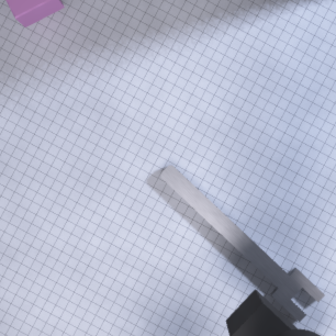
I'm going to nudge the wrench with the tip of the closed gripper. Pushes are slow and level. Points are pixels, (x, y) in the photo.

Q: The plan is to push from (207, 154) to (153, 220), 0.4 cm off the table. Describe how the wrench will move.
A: It slides, and turns counterclockwise by about 25° (seen from above).
